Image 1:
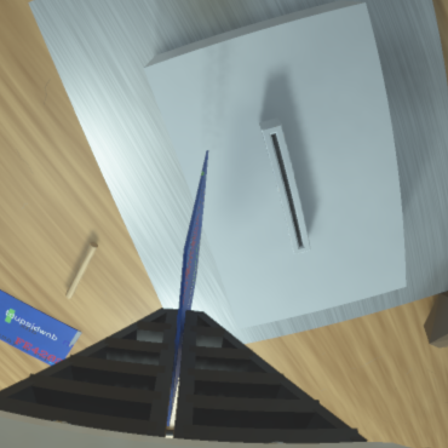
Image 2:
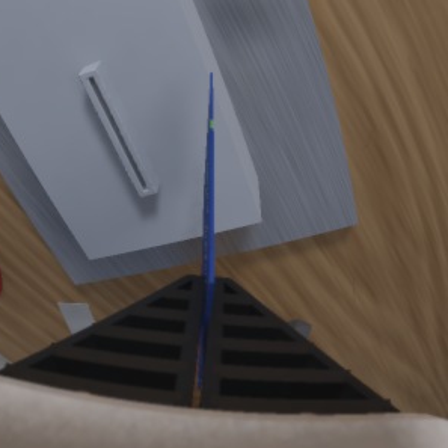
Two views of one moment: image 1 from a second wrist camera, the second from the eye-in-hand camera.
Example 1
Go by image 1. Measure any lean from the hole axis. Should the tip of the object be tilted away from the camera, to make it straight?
No
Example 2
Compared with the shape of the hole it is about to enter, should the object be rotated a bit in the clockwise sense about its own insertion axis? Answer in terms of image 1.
No
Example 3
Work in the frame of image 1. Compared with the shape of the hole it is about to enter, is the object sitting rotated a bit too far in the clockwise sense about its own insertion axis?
Yes
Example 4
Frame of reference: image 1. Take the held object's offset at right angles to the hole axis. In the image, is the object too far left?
Yes
